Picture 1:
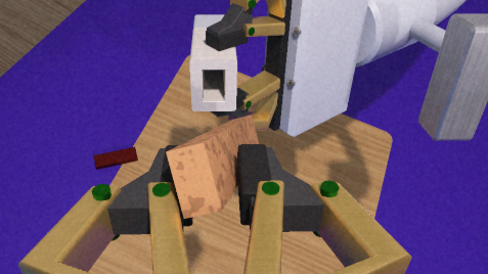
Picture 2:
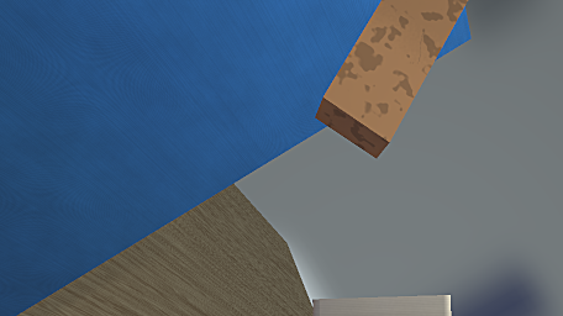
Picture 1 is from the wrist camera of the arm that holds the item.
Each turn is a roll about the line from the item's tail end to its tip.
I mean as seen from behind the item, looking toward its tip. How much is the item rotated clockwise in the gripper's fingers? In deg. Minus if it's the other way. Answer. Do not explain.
-14.4
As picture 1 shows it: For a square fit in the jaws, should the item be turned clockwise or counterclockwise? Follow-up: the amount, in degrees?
Clockwise, 14.4°
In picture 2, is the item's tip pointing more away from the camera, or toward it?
Toward
